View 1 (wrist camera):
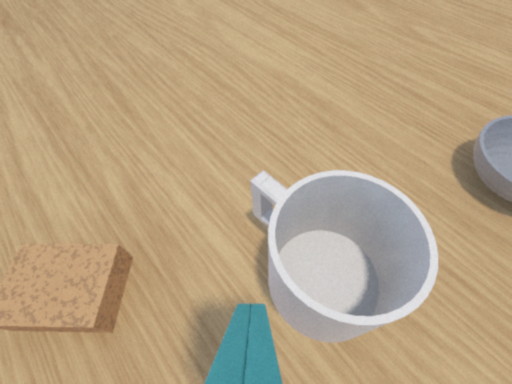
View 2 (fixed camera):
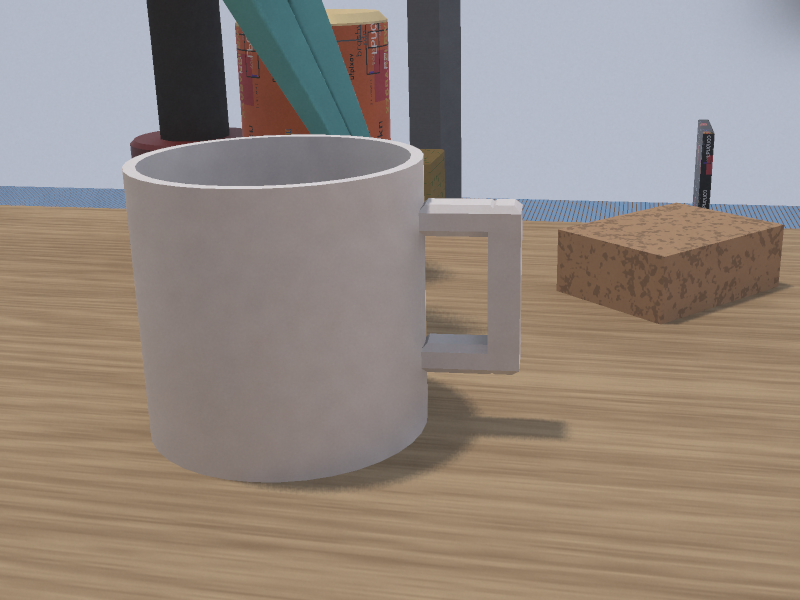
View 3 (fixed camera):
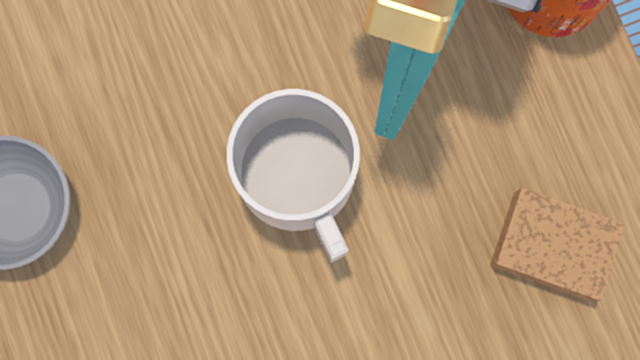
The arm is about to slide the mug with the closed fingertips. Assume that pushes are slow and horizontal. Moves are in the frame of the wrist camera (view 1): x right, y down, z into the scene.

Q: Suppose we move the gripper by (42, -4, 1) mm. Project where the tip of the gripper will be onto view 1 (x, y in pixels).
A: (336, 301)

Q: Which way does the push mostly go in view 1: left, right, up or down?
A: right

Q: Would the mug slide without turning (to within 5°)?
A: No

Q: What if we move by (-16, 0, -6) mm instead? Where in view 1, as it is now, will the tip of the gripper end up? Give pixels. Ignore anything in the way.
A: (217, 314)

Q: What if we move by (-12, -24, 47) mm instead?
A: (234, 242)

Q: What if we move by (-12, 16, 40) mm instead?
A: (232, 308)

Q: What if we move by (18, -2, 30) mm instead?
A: (281, 285)
